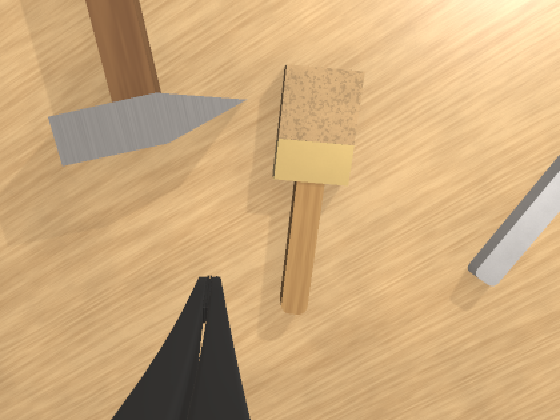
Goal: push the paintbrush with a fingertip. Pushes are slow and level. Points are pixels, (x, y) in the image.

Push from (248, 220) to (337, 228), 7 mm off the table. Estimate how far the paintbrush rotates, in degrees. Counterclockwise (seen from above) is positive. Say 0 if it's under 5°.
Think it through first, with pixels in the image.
In the image, it goes mostly right.
The center of mass is at (310, 173).
The push's line passes below the center of mass.
Pushing right, below the center of mass, turns it counterclockwise.
Answer: 25
